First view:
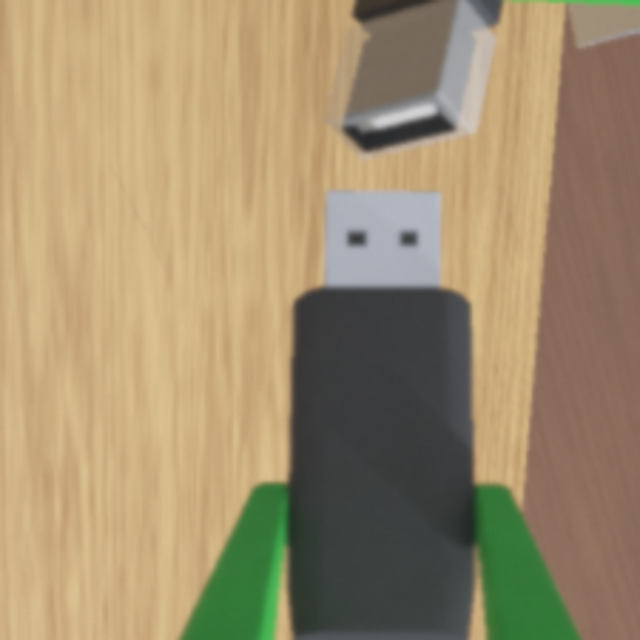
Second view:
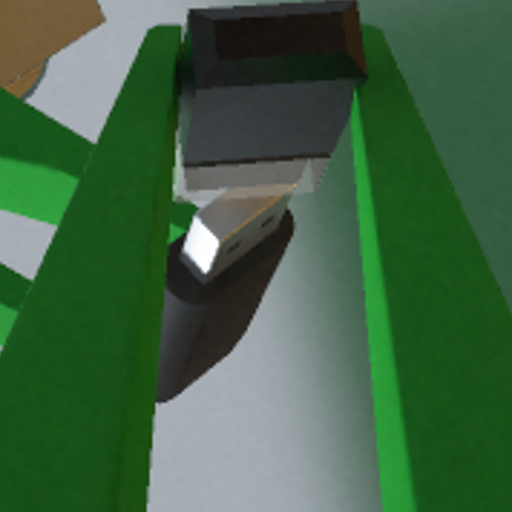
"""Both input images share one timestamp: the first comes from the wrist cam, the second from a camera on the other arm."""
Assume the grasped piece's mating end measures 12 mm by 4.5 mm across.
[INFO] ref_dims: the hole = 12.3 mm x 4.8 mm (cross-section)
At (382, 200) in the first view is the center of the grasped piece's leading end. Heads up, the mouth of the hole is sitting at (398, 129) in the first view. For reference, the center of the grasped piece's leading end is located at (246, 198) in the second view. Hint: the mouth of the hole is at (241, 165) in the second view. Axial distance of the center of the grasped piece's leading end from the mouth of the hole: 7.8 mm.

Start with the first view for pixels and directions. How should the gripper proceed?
Swing the grasped piece's tail end 11° left and 3° towards the camera, pivoting on its tip. Roll it 35° counterclockwise, as seen from its tail end. Move the grasped piece 0.2 cm towards the camera. Then guide it straight in.
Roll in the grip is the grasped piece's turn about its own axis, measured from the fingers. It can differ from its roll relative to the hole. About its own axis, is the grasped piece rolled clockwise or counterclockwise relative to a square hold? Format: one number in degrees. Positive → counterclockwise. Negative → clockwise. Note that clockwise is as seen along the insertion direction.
0
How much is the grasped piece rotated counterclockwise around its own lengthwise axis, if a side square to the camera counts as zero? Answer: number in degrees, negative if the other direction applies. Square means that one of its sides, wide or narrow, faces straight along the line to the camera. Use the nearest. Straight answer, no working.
0
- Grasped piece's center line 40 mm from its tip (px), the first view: (381, 564)
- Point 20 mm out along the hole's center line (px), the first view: (360, 289)
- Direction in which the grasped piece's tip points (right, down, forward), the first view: [0.00, -0.95, 0.32]
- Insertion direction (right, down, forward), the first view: [0.18, -0.90, 0.39]
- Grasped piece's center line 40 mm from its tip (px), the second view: (191, 332)
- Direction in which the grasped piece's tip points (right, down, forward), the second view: [0.19, -0.51, -0.84]
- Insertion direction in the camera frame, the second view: [0.10, -0.35, -0.93]
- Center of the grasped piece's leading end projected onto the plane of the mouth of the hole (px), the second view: (253, 178)
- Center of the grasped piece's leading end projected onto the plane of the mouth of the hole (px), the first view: (397, 140)
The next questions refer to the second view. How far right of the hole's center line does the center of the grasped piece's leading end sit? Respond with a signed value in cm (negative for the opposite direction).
0.2
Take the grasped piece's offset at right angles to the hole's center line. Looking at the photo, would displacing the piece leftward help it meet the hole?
Yes
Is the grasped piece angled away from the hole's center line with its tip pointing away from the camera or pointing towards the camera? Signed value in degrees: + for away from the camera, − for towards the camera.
12
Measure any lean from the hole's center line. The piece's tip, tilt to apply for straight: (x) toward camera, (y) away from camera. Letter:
x
